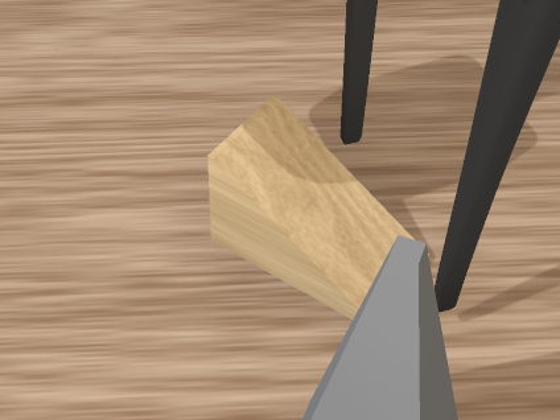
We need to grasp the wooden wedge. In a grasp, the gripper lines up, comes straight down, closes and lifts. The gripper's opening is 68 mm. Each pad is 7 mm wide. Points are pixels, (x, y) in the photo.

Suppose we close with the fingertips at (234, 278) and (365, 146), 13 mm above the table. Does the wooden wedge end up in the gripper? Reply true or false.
true
